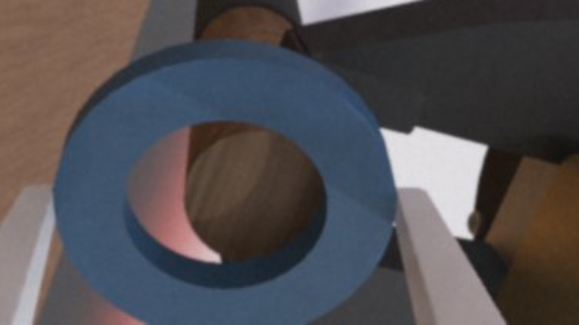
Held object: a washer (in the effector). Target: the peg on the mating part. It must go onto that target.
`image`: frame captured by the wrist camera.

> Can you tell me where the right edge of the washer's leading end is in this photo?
(390, 180)
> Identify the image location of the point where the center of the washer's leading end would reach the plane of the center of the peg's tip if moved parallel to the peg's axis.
(225, 167)
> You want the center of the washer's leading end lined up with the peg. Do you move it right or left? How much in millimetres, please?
Right, 4.7 mm
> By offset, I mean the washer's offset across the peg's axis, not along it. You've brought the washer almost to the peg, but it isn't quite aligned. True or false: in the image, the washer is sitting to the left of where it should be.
True
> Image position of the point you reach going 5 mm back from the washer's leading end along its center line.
(224, 206)
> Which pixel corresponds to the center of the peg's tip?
(256, 199)
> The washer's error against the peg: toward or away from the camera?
Toward
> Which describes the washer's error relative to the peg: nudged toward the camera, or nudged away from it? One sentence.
It's nudged toward the camera.
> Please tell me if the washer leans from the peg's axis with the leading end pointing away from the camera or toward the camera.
Toward
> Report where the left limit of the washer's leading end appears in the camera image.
(60, 185)
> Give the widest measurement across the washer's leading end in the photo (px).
330 px
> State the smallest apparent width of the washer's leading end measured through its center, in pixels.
272 px
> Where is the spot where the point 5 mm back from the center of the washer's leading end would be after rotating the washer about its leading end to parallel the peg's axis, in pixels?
(224, 201)
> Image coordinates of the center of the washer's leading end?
(224, 183)
